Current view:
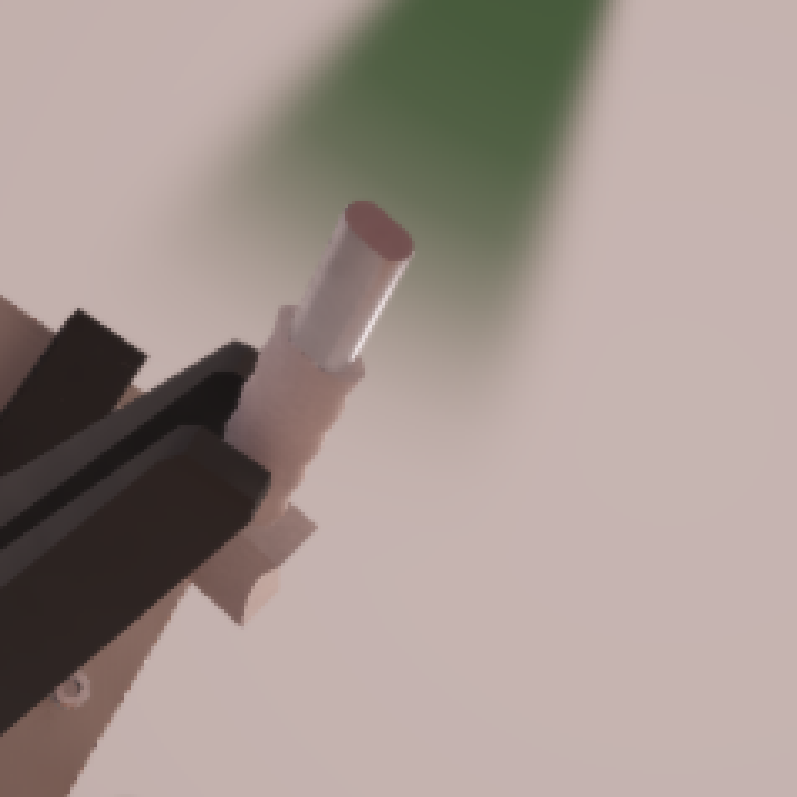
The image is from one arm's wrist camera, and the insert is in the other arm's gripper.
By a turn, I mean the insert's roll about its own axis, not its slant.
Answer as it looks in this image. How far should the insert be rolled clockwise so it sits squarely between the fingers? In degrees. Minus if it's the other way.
-16
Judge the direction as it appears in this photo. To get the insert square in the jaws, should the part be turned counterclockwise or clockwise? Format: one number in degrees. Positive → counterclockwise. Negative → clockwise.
16
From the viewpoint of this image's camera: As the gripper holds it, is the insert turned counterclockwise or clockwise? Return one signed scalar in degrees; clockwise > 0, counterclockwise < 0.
16
